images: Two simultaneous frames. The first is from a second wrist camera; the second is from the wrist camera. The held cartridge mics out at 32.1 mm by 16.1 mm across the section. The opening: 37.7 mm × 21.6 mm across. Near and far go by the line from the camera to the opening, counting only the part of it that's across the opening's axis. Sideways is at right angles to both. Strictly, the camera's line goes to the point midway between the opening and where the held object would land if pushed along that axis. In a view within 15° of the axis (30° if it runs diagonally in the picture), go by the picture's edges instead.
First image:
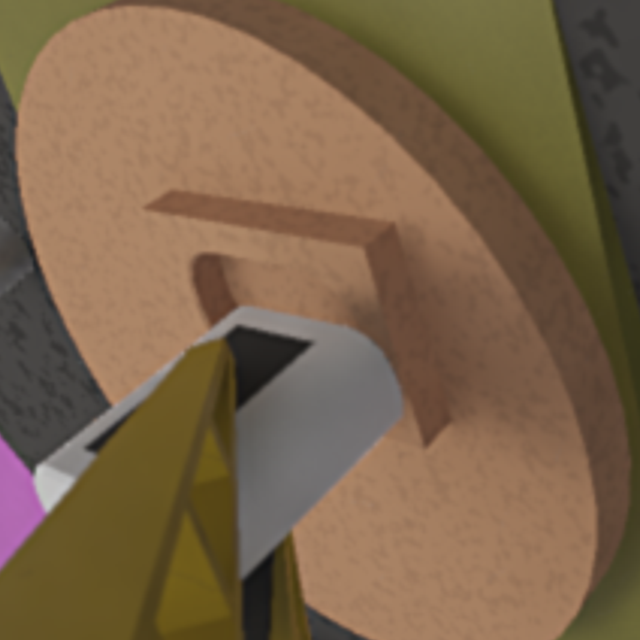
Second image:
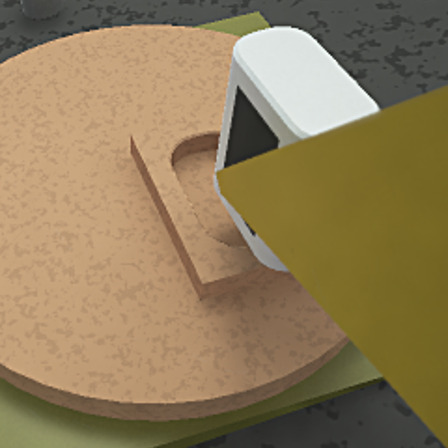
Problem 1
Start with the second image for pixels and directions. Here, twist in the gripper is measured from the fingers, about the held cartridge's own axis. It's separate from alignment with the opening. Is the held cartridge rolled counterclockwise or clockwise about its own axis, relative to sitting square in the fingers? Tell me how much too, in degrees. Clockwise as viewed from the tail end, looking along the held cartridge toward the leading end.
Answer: 0 deg
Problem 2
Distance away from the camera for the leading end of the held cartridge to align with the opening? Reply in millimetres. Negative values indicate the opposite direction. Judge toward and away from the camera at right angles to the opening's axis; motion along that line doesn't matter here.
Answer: 12.7
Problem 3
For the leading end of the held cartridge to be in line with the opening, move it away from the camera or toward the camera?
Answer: away
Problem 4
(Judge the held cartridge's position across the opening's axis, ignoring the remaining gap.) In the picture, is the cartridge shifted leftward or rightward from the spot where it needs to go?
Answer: It's shifted rightward.
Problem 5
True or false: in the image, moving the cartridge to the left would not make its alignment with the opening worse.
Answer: True
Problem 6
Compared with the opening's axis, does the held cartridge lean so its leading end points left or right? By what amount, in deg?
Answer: 0 deg
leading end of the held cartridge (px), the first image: (316, 360)
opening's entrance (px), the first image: (273, 321)
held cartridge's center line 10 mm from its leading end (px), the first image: (269, 402)
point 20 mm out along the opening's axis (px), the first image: (181, 397)
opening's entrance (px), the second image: (227, 184)
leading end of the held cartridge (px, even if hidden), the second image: (266, 213)
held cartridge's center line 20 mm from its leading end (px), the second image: (283, 151)
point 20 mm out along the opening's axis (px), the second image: (238, 125)
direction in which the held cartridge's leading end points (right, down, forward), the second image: [0.08, 0.61, 0.79]
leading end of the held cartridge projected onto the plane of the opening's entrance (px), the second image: (261, 231)
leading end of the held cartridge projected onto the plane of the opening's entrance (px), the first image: (346, 333)
